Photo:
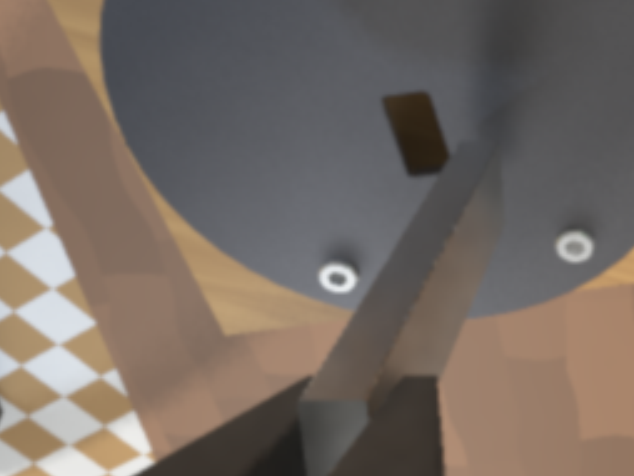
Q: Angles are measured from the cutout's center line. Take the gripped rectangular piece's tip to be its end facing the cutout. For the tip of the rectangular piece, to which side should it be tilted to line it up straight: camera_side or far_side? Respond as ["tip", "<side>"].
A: ["tip", "camera_side"]
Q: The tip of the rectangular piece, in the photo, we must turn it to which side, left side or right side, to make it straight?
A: left
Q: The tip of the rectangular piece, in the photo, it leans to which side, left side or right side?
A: right
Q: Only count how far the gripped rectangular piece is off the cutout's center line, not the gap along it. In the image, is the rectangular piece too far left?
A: No
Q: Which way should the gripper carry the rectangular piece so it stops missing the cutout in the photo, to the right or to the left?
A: It should carry it to the left.
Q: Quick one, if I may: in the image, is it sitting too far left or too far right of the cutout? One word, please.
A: right
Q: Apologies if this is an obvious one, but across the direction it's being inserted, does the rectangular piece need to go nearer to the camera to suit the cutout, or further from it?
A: nearer
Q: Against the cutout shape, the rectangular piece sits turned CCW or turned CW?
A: CW
